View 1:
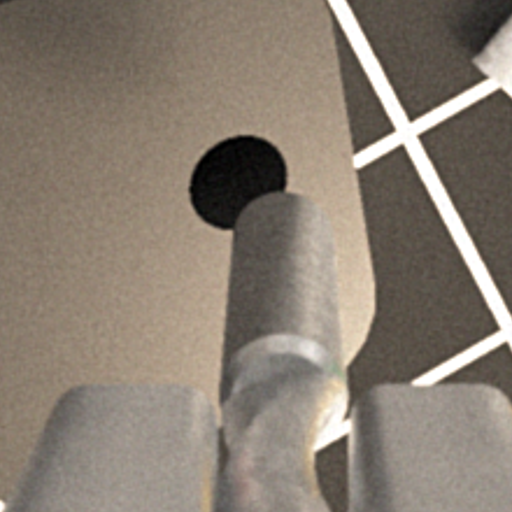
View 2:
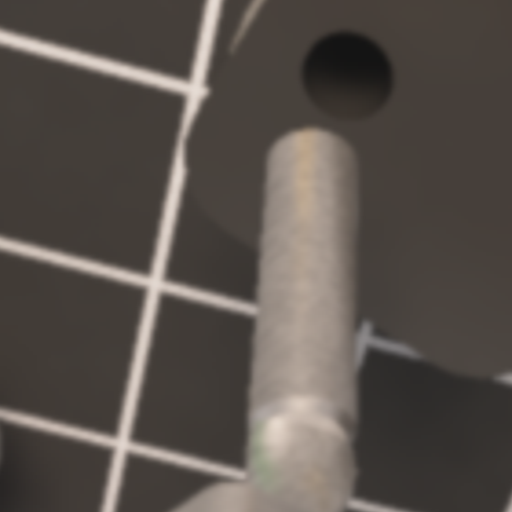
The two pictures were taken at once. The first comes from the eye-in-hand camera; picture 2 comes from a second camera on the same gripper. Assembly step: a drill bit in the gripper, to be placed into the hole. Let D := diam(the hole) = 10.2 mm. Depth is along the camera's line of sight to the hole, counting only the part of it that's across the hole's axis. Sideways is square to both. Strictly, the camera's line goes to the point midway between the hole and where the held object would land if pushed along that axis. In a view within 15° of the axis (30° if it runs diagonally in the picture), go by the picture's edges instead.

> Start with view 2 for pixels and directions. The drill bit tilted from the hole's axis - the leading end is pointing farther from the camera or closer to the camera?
Closer
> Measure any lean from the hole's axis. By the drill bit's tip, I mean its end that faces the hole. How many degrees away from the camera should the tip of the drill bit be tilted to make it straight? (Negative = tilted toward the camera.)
13.8°
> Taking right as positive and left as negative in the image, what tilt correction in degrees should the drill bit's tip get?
16.3°
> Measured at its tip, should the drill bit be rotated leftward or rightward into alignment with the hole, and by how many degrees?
Rightward, 16.3°
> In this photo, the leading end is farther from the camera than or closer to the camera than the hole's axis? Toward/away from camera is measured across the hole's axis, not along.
Farther
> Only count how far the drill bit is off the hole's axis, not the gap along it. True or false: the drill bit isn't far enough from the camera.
False
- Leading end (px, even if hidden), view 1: [283, 237]
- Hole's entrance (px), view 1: [238, 183]
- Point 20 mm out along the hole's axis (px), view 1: [310, 276]
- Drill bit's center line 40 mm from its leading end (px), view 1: [283, 438]
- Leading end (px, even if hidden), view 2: [312, 158]
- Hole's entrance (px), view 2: [347, 76]
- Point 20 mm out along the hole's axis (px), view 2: [311, 145]
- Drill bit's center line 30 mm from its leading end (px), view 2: [303, 397]
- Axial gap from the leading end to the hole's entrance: 17 mm
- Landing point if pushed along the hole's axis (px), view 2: [342, 100]
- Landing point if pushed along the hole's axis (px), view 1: [225, 162]
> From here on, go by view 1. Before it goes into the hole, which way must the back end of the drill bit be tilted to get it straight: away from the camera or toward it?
The back end must be tilted 17.9° away from the camera.
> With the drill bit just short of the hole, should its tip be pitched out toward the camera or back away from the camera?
Out toward the camera
